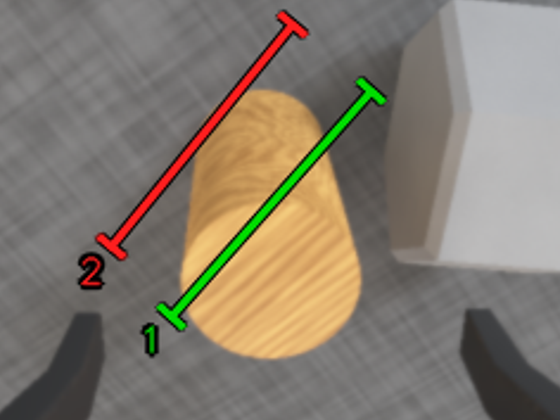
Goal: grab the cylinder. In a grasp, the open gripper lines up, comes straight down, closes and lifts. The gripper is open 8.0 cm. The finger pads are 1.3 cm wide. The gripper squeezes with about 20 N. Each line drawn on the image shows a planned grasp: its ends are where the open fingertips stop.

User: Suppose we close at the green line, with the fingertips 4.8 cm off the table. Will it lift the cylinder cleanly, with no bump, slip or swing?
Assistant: Yes.
